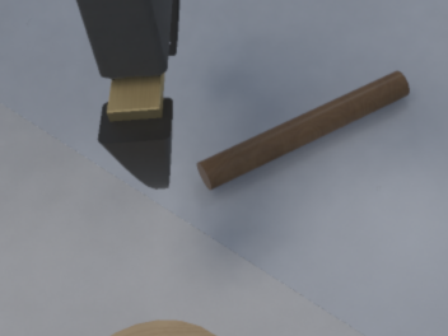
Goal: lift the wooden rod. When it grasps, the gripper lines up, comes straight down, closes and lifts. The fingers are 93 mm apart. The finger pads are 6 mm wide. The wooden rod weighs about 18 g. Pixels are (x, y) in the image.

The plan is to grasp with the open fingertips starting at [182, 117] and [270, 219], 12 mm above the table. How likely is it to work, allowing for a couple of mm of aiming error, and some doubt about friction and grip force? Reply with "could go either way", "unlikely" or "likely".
could go either way
